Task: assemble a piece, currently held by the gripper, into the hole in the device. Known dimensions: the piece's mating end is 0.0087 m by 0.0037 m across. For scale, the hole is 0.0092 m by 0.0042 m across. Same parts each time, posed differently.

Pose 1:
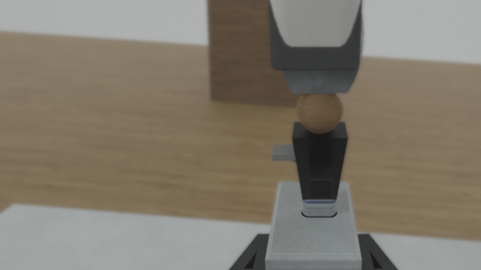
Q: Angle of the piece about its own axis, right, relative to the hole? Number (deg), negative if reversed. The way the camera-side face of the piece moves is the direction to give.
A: 0
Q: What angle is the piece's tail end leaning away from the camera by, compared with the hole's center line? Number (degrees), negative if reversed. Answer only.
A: 0
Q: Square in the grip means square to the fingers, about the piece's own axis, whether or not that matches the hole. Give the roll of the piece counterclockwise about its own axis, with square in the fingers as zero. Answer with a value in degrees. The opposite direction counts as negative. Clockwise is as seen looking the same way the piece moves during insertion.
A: 0
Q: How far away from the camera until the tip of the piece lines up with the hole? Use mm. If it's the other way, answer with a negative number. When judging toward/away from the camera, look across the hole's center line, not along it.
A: 0.0
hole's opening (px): (319, 212)
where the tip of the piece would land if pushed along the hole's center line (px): (319, 212)
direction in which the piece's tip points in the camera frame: [0.00, 0.94, 0.33]
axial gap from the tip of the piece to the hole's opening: 0.1 mm

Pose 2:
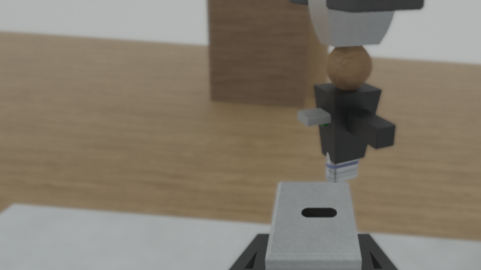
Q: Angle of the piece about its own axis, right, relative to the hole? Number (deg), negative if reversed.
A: 28
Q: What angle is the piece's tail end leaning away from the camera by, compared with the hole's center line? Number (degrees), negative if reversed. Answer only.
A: 2
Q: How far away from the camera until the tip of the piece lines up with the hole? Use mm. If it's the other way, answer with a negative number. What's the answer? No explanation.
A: -0.7
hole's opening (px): (319, 212)
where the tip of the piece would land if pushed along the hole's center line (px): (340, 211)
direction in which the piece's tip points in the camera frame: [-0.03, 0.95, 0.31]
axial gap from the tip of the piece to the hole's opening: 10.2 mm

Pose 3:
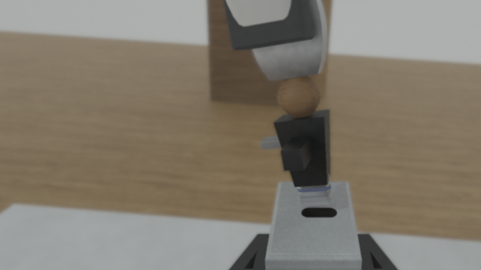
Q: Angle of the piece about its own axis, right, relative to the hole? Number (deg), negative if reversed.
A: -10
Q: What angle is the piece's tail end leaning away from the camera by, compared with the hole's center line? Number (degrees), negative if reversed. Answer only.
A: 11
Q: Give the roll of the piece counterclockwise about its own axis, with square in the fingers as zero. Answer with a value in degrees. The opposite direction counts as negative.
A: 0
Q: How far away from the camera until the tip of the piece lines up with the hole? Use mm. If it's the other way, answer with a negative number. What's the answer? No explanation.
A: -1.1
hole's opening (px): (319, 212)
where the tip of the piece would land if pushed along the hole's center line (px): (316, 209)
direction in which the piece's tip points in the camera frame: [0.15, 0.98, 0.14]
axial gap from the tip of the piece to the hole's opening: 2.1 mm

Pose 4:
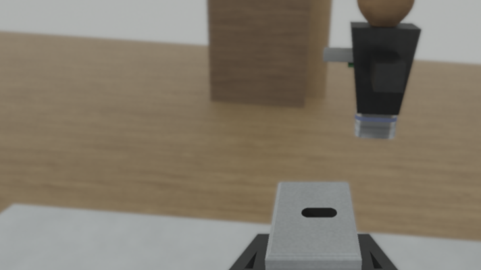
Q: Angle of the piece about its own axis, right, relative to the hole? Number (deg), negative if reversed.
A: -5
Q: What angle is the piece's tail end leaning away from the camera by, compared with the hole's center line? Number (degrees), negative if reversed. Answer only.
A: 0
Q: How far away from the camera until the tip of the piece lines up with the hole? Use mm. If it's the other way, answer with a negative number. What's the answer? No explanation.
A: 5.7
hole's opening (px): (319, 212)
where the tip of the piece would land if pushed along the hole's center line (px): (368, 231)
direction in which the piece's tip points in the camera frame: [-0.02, 0.94, 0.33]
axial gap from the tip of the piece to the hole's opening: 25.1 mm

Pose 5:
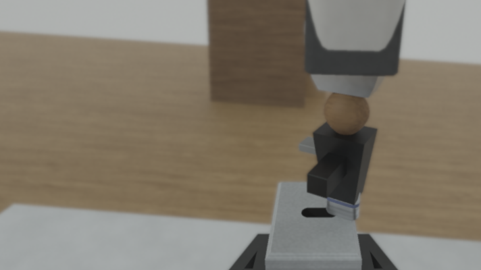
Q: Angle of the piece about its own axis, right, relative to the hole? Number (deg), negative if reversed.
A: -28
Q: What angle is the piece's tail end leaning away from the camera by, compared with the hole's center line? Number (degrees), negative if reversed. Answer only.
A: 0
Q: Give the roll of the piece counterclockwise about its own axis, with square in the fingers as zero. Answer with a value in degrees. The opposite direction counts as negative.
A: -28
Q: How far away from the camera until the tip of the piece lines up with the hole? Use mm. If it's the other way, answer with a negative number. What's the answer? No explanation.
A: 0.1
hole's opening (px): (319, 212)
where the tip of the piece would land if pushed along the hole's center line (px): (342, 213)
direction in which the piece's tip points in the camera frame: [-0.01, 0.94, 0.34]
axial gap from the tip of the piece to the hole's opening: 0.2 mm

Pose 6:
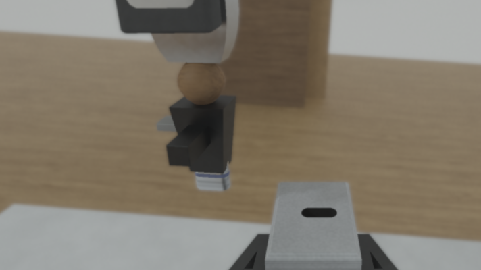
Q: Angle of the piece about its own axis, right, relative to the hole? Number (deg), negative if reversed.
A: -6
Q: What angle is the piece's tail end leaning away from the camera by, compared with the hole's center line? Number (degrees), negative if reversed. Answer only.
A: 0
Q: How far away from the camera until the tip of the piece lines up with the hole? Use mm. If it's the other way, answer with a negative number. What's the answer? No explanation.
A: -6.0
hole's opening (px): (319, 212)
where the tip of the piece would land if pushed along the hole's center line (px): (216, 208)
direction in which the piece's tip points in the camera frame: [0.00, 0.94, 0.33]
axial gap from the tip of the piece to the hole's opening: 6.5 mm

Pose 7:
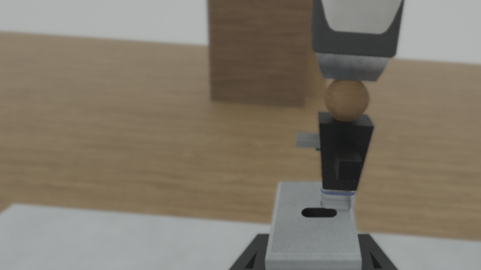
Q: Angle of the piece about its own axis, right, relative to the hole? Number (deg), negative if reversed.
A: 1
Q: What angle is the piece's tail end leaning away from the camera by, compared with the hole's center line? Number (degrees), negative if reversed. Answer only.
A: 5
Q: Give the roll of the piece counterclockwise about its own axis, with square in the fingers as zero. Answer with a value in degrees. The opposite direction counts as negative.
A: 0
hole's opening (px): (319, 212)
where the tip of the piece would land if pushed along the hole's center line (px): (336, 212)
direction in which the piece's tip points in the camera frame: [-0.07, 0.97, 0.25]
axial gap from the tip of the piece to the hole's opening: 2.2 mm
